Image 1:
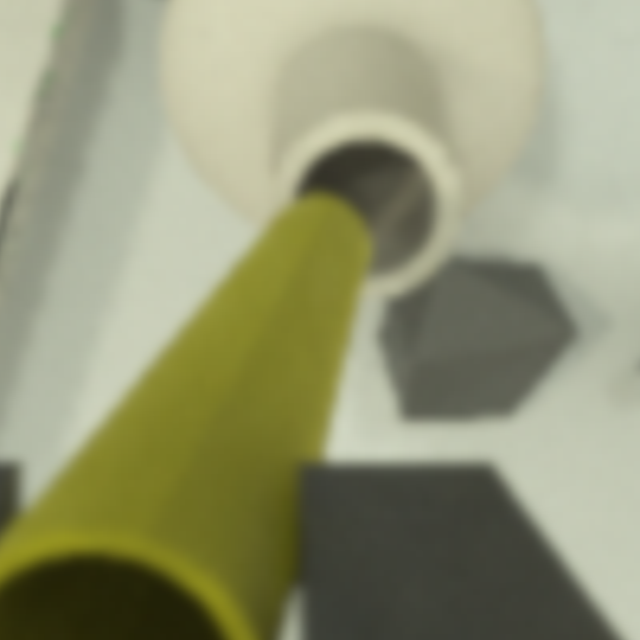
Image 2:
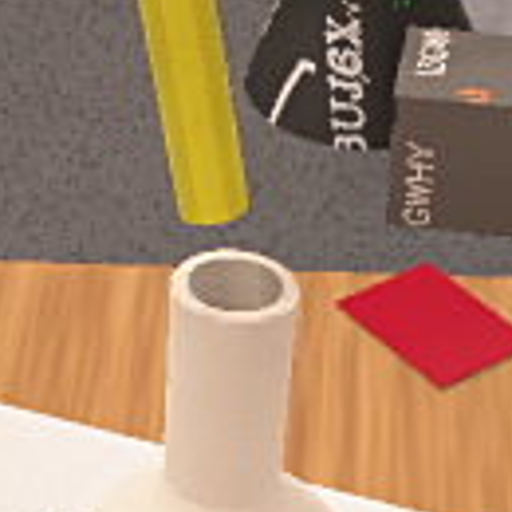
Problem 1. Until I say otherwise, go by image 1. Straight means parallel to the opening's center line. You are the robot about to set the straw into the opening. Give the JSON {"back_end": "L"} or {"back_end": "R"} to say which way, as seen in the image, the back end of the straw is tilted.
{"back_end": "L"}
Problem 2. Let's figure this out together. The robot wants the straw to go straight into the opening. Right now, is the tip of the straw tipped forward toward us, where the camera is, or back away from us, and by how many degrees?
Back away from us, 15 degrees.
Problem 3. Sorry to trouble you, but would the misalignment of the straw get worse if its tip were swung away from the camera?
Yes
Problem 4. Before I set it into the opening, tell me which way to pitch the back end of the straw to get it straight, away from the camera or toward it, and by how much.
Away from the camera by 15°
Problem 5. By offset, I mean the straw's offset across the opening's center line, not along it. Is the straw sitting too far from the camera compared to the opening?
No
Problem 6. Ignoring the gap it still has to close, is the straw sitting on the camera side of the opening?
Yes
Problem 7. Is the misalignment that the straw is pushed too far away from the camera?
No
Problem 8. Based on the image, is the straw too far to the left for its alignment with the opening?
Yes
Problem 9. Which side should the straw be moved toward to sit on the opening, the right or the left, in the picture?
right
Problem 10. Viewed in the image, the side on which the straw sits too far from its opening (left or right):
Left
